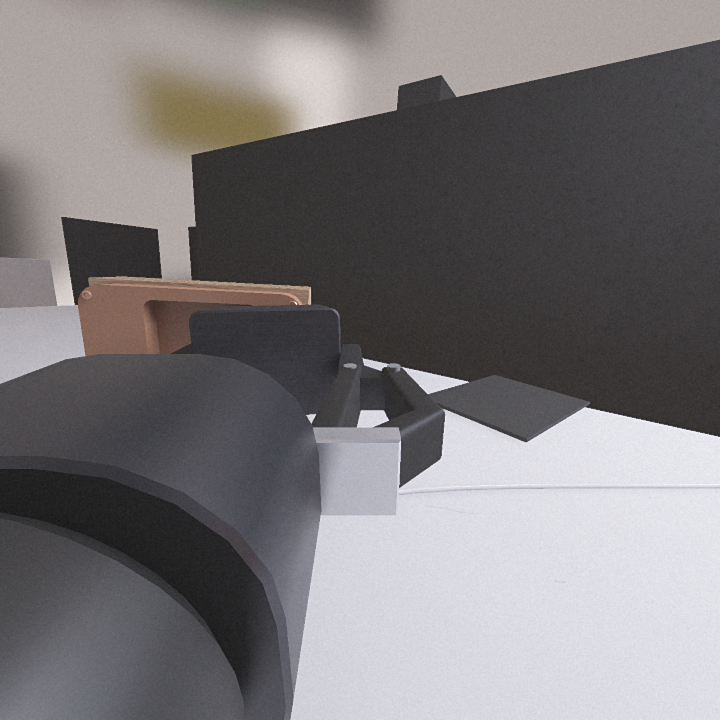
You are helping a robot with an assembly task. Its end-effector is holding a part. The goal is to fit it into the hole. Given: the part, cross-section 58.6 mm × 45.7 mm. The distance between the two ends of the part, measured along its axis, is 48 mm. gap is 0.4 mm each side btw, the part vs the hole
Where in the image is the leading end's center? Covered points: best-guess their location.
(273, 347)

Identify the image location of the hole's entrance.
(203, 345)

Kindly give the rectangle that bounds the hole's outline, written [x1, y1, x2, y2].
[142, 299, 259, 386]

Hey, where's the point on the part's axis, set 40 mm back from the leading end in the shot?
(271, 361)

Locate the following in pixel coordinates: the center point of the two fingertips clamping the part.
(274, 356)

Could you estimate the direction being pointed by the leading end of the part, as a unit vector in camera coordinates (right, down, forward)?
[-0.22, -0.19, 0.96]

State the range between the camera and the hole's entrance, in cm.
20.5 cm

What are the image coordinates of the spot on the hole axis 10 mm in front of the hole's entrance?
(197, 349)

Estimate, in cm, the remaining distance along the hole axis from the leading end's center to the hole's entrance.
0.59 cm

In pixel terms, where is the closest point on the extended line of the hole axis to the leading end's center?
(200, 347)

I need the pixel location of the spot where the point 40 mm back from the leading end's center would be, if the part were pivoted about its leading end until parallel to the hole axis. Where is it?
(260, 368)

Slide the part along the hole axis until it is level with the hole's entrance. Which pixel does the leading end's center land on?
(275, 345)

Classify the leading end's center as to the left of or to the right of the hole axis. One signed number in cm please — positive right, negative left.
3.85

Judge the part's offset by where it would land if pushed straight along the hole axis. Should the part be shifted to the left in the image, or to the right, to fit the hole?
It should be shifted to the left.

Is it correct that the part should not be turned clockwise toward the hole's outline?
No

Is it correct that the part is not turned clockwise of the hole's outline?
Yes

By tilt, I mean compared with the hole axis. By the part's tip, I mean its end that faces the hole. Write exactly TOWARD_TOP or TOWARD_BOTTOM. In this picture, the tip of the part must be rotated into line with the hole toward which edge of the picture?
TOWARD_TOP

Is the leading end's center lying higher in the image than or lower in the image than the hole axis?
Lower

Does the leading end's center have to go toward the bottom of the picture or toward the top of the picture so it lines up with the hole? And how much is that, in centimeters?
Up, 0.11 cm

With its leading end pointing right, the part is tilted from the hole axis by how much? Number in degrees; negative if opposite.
-7

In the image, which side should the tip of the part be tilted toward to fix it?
Right
